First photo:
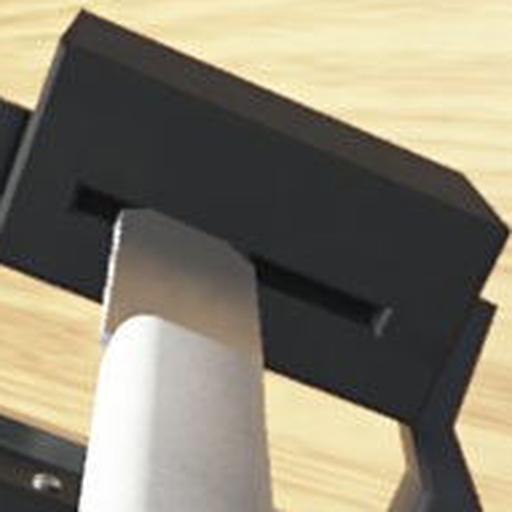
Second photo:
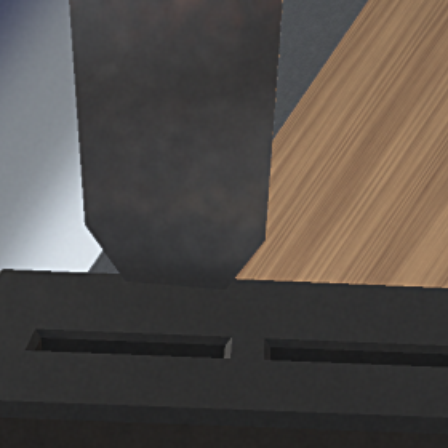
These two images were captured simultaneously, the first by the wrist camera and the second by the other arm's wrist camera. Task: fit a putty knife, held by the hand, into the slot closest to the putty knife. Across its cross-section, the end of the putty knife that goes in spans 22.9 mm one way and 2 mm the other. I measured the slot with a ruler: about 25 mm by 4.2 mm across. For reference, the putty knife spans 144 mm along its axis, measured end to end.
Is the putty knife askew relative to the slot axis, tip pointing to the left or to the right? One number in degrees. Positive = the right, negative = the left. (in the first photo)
0
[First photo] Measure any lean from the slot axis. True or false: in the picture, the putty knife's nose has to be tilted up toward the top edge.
False
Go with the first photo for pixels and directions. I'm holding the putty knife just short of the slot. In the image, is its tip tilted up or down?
Up
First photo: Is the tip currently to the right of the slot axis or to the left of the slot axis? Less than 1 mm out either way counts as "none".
right
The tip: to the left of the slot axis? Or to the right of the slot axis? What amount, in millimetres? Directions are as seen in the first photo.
right, 6.8 mm
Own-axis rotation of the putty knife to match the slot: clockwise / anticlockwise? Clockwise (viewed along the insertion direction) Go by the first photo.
anticlockwise
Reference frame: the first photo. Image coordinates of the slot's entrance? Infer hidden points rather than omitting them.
[146, 226]
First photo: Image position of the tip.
[186, 228]
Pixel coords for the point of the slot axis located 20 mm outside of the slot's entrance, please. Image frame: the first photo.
[142, 256]
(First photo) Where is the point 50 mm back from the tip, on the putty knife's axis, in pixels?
[183, 347]
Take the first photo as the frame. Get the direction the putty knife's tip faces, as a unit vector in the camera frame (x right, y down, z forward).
[-0.02, -0.50, 0.87]
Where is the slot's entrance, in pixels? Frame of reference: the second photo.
[131, 343]
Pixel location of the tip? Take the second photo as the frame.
[176, 283]
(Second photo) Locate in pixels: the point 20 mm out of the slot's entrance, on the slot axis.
[123, 199]
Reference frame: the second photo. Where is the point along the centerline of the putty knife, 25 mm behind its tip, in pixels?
[176, 95]
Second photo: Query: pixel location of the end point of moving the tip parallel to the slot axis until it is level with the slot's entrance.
[177, 331]
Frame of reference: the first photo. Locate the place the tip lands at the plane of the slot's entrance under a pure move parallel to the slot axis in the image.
[187, 218]
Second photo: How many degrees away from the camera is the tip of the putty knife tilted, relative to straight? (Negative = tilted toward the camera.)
5°
